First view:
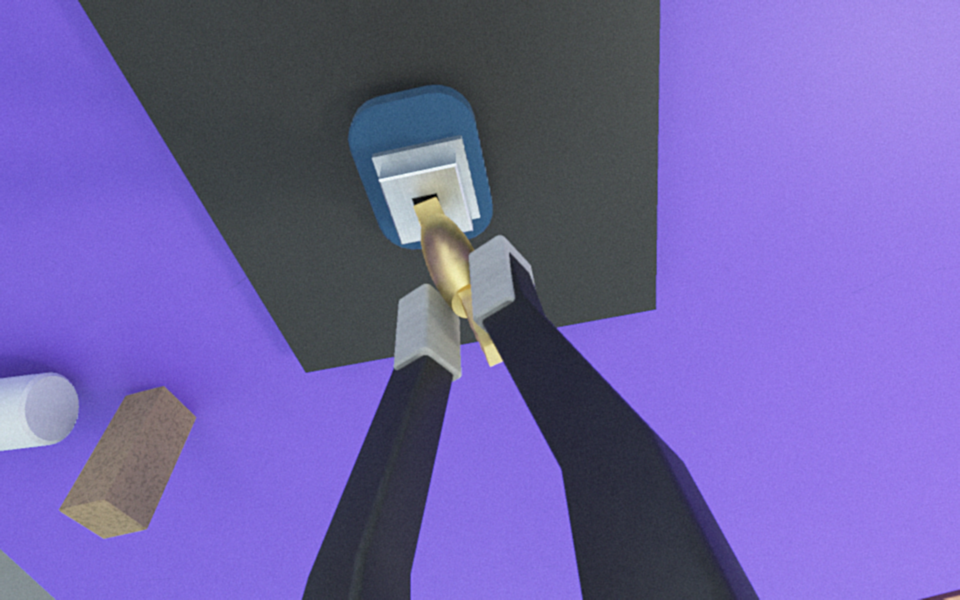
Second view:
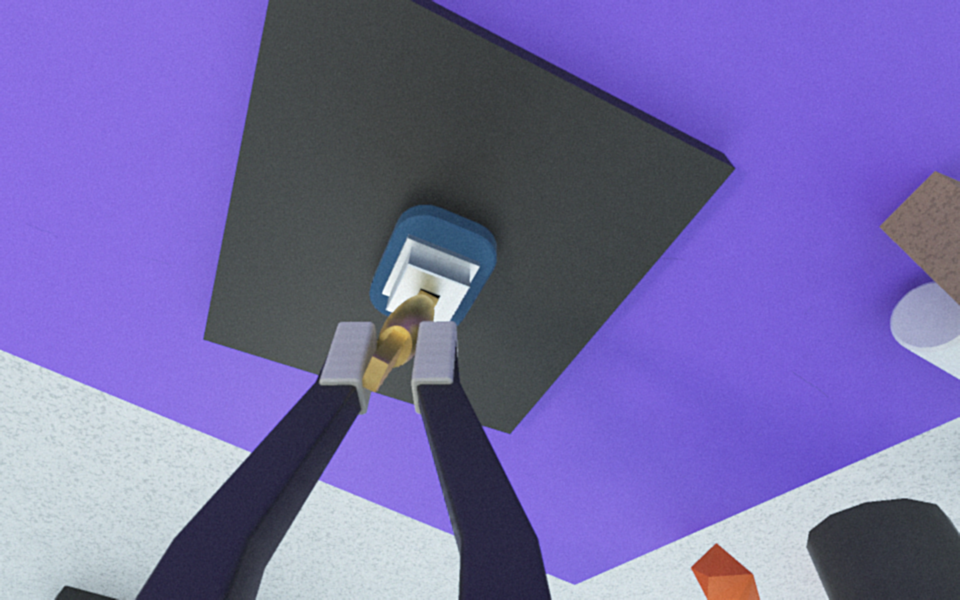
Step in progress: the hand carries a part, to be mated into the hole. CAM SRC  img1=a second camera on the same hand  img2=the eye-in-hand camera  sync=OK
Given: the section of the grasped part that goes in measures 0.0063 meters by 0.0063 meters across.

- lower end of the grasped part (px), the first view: (427, 210)
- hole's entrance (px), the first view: (427, 206)
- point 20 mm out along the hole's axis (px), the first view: (425, 251)
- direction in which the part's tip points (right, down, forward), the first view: [-0.36, -0.73, 0.58]
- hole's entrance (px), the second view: (426, 299)
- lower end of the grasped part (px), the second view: (426, 303)
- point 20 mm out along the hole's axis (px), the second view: (419, 346)
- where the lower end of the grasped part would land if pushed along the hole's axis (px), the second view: (426, 299)
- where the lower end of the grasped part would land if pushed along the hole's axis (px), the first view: (427, 206)
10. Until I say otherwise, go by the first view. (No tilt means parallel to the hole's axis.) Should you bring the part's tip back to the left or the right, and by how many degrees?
The right, 19°
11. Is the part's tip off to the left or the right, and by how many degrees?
The left, 19°
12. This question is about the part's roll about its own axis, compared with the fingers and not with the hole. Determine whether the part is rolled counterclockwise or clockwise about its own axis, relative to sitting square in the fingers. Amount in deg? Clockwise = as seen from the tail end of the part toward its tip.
27 degrees clockwise
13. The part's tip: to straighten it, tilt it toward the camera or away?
Away, by 9°.
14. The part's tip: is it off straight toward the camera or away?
Toward, by 9°.
